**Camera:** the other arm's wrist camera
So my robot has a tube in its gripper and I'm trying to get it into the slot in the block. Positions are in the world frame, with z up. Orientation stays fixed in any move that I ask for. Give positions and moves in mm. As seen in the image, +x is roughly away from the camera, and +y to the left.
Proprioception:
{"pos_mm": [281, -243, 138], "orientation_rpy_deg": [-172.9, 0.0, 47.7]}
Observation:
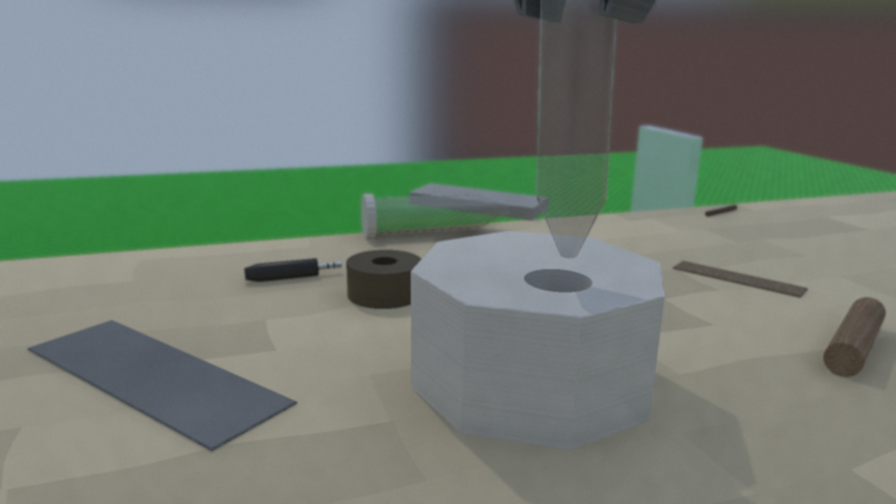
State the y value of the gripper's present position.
-243 mm
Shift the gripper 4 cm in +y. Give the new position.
[281, -203, 138]
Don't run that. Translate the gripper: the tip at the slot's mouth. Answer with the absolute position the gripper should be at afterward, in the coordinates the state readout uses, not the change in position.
[281, -240, 128]
